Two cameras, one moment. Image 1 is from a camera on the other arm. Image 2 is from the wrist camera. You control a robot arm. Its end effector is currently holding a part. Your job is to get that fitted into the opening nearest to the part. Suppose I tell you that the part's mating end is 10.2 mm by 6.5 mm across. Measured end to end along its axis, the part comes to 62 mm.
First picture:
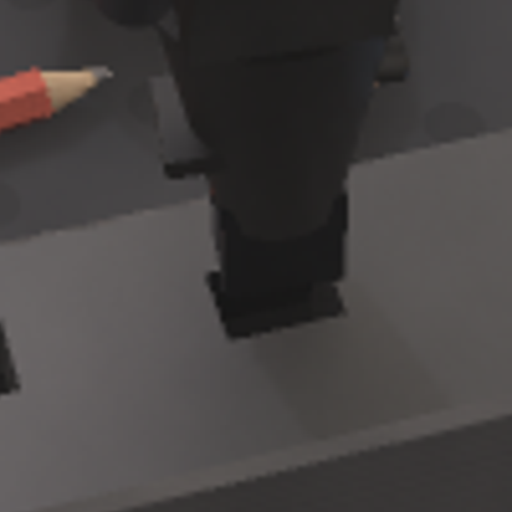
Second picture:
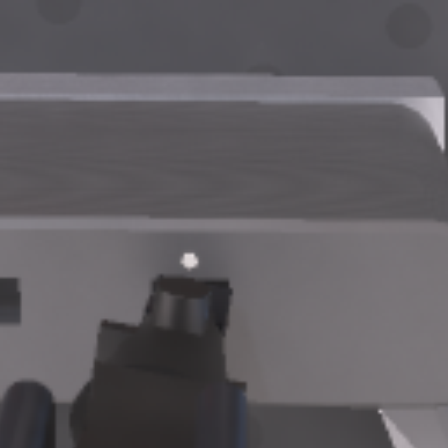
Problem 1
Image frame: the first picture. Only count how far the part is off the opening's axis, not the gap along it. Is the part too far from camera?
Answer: Yes

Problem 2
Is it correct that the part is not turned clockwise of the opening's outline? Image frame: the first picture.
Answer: No

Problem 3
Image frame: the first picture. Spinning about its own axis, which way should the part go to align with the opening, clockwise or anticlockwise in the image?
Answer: It should go anticlockwise.

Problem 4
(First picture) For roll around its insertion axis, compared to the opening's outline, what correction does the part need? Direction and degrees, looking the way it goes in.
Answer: Counterclockwise 8°

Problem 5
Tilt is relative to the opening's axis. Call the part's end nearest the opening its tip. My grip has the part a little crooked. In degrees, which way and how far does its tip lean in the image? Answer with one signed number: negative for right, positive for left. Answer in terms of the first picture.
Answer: -6°

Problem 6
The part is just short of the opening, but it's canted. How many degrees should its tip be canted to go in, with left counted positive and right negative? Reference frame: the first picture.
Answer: +6°
